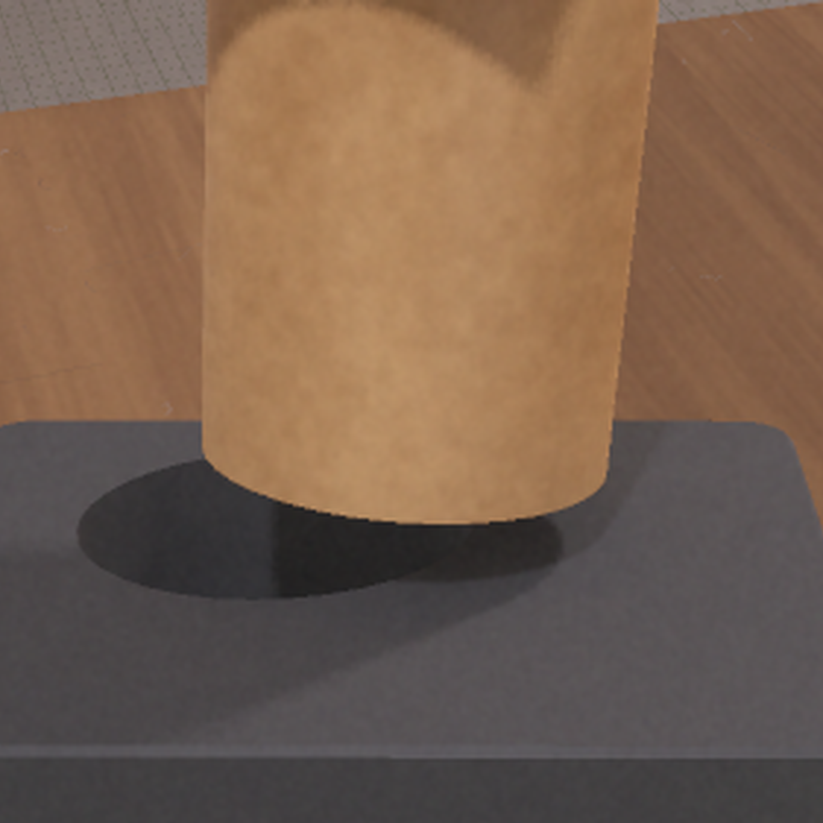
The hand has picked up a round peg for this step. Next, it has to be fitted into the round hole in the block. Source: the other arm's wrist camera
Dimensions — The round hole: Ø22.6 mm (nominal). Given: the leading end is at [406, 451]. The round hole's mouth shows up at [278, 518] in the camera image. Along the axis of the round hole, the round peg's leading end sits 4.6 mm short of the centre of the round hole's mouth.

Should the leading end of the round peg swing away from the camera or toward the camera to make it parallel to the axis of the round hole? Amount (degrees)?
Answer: 1° away
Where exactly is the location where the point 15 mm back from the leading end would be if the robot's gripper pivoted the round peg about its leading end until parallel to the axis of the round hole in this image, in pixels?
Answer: [397, 173]
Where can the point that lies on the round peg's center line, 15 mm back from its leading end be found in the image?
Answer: [423, 172]
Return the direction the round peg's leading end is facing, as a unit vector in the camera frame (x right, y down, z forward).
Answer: [-0.09, 0.89, 0.45]
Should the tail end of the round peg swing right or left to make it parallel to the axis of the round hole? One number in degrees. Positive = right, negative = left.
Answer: -5
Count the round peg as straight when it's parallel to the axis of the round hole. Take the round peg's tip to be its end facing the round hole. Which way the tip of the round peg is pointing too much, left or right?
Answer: It points too much to the left.
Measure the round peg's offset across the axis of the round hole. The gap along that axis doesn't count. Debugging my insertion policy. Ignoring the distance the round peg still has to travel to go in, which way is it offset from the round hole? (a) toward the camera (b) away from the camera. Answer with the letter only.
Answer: a
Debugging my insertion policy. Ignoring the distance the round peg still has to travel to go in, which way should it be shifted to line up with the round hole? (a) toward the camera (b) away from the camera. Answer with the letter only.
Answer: b
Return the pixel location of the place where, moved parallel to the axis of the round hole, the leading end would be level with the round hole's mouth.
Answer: [408, 530]
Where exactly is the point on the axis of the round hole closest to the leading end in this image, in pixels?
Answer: [272, 440]
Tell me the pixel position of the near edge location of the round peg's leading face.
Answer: [417, 523]
